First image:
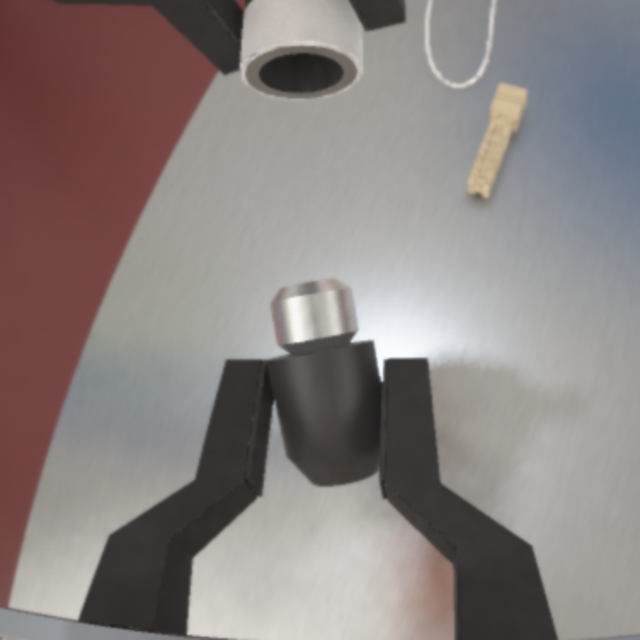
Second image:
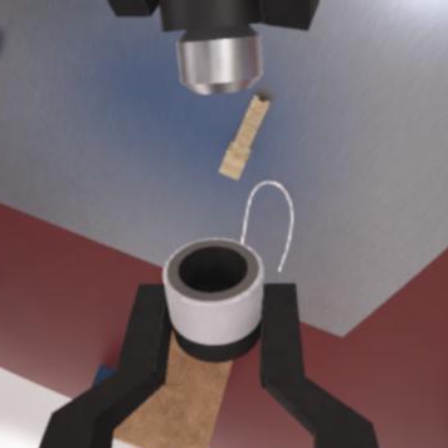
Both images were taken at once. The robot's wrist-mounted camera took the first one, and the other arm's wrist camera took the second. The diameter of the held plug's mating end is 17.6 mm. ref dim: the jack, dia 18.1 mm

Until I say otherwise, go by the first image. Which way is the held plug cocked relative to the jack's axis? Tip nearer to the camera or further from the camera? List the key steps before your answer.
If it were straight, the held plug would be seen about 80° from end-on
It's seen about 86° from end-on
Its back end leans 86 - 80 = 6° further from the camera, so its tip points nearer to the camera
So: Nearer
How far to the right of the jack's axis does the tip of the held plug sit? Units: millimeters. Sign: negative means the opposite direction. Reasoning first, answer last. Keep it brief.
Tip at (308, 283), jack at (301, 74)
Gap along the axis ≈ 44.3 mm
Pushed straight in, it lands at (307, 93)
Its miss has a component of 6.6 px to the right
Scale that way ≈ 4.57 px/mm
Offset = 6.6 / 4.57 = 1.4 mm
So: 1.4
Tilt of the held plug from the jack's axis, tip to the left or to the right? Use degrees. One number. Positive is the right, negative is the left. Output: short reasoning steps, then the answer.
Tip at (308, 283)
30 mm back along its center line: (334, 423)
If it were straight, that would be at (315, 427)
The difference has a component of 19.9 px to the right
At about 4.74 px/mm, that's 19.9 / 4.74 = 4.2 mm
Its back end leans asin(4.2 / 30) = 8° that way, so its tip points to the left
So: -8
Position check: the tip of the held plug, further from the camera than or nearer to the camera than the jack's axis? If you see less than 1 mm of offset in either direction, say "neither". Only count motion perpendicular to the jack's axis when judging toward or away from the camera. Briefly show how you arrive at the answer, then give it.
The first image: tip at (308, 283), jack at (301, 74)
The second image: tip at (222, 88), jack at (212, 268)
Let g be the gap along the axis, d the offset away from the first image's camera, and s the offset to the right in the first image
s ≈ 1.5 mm
In the first image it looks 43.1 mm out along the axis: 0.87 g + 0.49 d = 43.1
In the second image it looks 4.1 mm across the axis (right is positive): 0.58 d - 0.82 s = 4.1
Solving: g = 44.4 mm, d = 9.2 mm
So: Further
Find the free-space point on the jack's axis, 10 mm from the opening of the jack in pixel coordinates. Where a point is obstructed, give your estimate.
(300, 115)
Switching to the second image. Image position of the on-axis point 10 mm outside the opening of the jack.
(210, 237)
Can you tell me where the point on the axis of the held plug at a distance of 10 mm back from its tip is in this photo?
(218, 43)
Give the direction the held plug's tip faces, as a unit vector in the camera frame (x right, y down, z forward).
[0.03, 0.80, 0.61]
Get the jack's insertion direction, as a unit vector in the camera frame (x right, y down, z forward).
[-0.06, 0.69, 0.72]
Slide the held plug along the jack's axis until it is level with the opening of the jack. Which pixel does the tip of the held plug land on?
(226, 246)
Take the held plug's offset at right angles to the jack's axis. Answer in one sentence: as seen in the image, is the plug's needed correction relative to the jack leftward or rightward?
Its needed correction is leftward.
